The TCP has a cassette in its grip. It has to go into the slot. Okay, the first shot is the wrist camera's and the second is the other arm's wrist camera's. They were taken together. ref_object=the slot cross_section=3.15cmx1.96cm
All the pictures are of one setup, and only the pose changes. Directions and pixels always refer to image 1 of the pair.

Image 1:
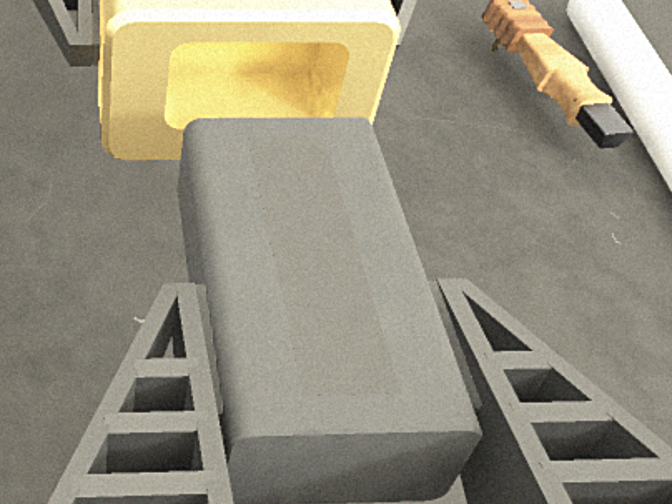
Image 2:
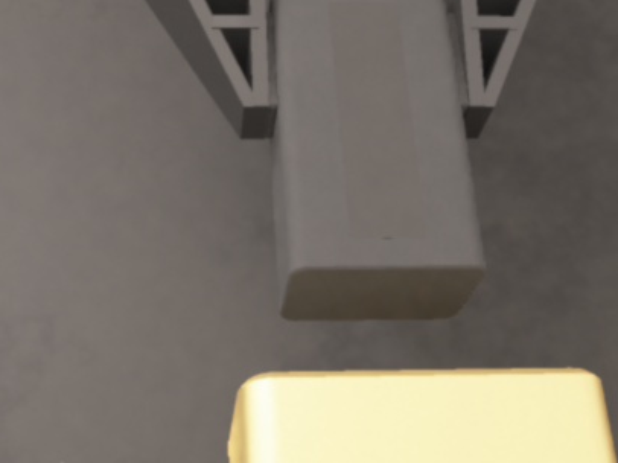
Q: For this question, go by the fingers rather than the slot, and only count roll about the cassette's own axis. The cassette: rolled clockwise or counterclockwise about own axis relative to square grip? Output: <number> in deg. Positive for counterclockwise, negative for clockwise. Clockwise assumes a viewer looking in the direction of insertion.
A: 0
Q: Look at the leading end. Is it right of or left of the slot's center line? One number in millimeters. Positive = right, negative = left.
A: 0.0
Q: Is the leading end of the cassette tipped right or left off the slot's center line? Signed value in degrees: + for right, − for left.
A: 0
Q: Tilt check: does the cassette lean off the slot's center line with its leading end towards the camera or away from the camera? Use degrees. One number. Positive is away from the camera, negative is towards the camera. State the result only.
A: 0
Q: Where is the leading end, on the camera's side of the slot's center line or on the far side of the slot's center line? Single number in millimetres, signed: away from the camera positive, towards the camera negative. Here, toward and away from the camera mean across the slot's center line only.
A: 0.0
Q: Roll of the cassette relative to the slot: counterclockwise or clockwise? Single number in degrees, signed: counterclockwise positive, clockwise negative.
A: 0
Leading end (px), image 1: [271, 158]
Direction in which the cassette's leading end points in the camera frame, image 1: [-0.05, -0.72, 0.69]

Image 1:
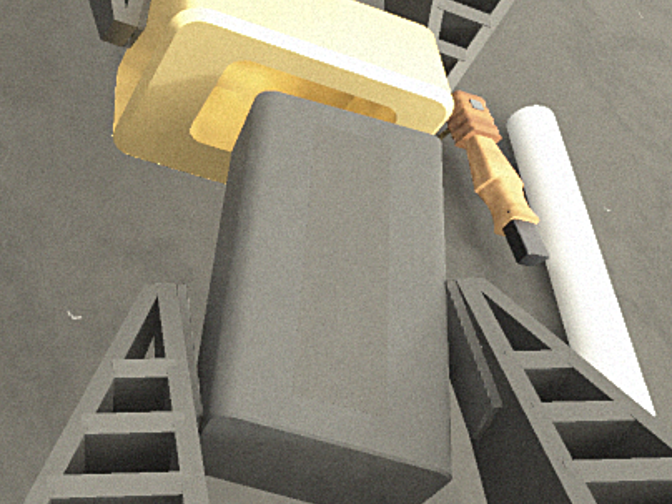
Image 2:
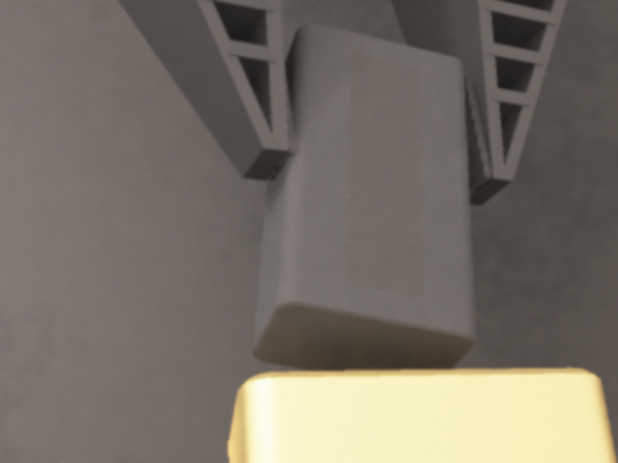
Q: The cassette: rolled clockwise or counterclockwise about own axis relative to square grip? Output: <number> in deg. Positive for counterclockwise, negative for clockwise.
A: -8
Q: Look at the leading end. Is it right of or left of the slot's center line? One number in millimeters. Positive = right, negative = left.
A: +6.0
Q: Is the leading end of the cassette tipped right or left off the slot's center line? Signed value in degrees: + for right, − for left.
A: +9
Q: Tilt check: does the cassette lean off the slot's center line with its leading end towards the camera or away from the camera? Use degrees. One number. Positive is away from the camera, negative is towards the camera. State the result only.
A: -1
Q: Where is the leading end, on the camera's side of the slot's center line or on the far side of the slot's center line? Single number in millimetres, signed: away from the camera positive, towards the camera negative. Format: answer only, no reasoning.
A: -0.5
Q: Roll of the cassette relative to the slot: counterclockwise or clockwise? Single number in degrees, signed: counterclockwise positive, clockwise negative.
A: +10
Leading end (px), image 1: [332, 149]
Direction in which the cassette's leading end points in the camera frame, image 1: [0.19, -0.76, 0.62]

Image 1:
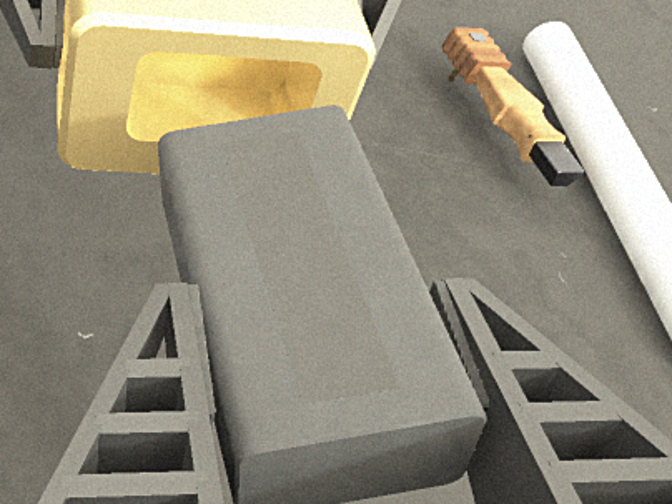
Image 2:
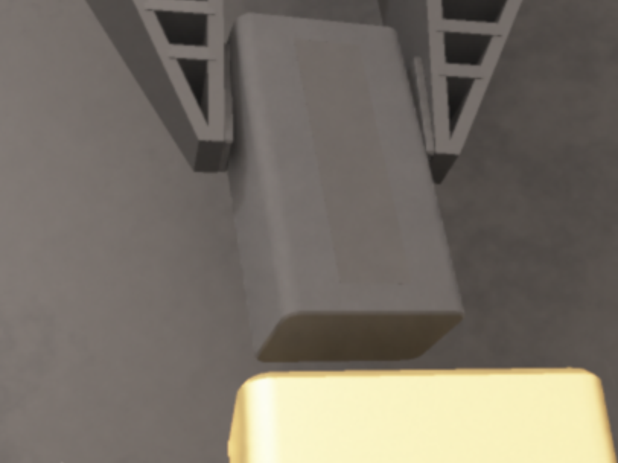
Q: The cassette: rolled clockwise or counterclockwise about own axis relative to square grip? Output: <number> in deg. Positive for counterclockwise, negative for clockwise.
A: +7
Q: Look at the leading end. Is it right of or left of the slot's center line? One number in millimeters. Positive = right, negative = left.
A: +2.8
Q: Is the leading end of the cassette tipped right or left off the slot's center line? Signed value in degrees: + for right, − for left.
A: -5
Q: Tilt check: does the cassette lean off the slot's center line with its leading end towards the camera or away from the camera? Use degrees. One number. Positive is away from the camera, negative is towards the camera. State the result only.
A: -2
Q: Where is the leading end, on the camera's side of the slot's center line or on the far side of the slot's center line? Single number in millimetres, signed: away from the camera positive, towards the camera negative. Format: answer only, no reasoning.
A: +2.8
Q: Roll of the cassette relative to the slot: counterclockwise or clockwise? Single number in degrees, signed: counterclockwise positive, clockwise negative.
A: +12
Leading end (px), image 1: [250, 158]
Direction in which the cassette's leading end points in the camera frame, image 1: [-0.14, -0.72, 0.68]

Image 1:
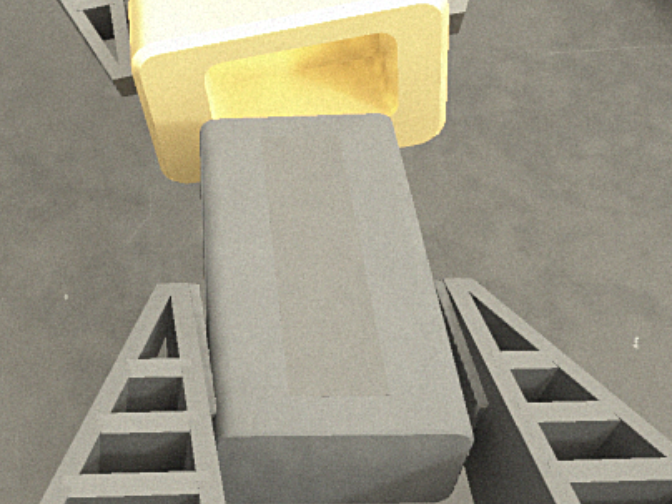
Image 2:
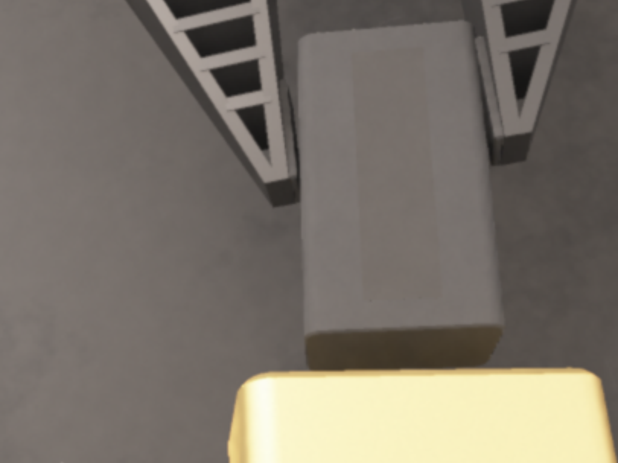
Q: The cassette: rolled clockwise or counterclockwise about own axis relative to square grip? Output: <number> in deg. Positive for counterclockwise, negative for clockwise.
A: +6
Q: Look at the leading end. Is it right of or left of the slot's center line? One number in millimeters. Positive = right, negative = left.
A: -3.7
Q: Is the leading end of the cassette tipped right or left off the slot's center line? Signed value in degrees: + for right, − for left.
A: +2
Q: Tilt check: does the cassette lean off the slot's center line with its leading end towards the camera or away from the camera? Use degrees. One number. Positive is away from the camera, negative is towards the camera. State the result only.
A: +2
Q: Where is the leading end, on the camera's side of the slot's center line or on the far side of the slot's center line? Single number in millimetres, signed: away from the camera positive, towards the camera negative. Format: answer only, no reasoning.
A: +3.7
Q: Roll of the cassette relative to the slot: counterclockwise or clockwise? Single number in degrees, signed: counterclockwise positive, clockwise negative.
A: -9
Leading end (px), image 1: [292, 156]
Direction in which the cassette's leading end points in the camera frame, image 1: [0.03, -0.73, 0.69]
